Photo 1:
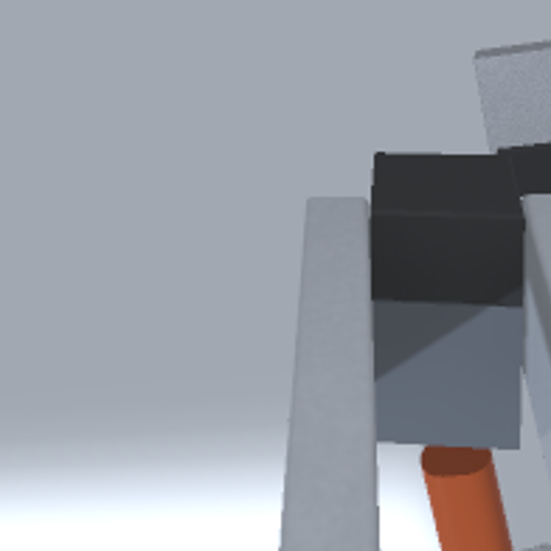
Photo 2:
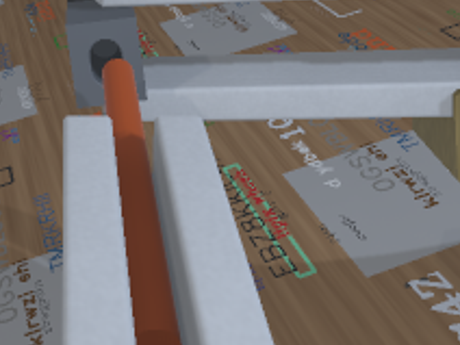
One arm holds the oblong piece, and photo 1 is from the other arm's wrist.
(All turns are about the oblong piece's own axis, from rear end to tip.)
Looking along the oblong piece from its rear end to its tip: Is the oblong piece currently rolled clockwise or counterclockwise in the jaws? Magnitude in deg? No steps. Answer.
Counterclockwise, 8°
